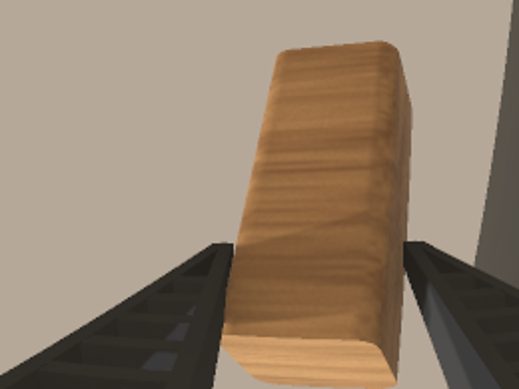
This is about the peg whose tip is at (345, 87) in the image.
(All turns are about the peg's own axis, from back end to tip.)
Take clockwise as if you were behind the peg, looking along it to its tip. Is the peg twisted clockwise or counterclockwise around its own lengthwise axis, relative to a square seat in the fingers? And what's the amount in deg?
16° counterclockwise
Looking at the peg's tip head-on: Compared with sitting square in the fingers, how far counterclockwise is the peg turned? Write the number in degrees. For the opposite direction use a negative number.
-16
